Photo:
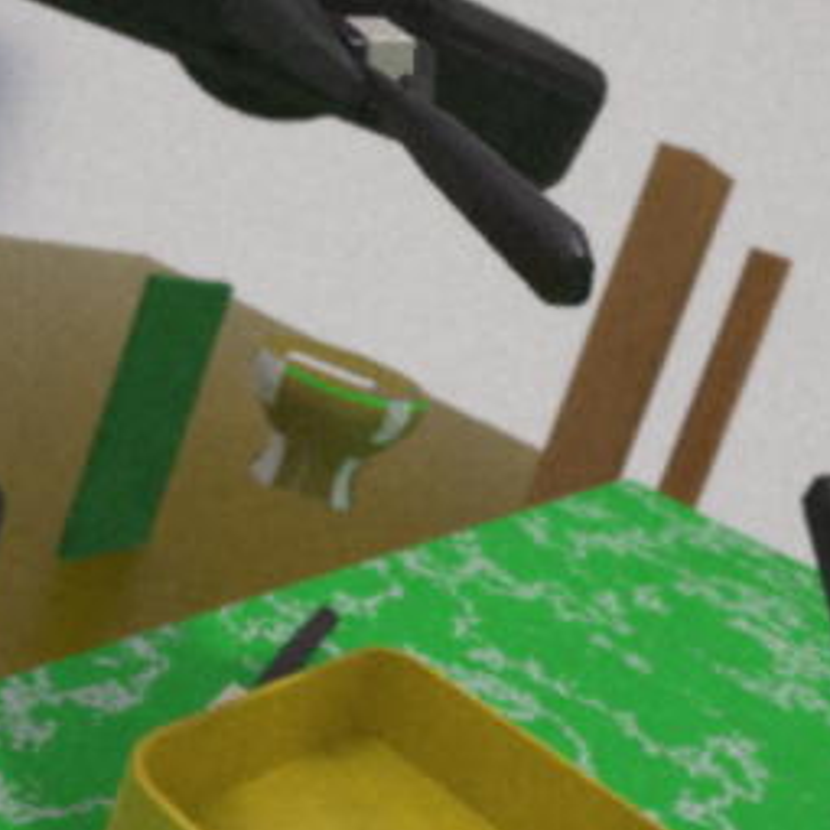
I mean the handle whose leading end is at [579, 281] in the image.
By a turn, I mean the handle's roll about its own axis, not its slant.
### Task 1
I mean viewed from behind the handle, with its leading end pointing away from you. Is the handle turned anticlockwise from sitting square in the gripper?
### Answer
no

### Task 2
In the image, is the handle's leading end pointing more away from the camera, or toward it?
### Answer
toward
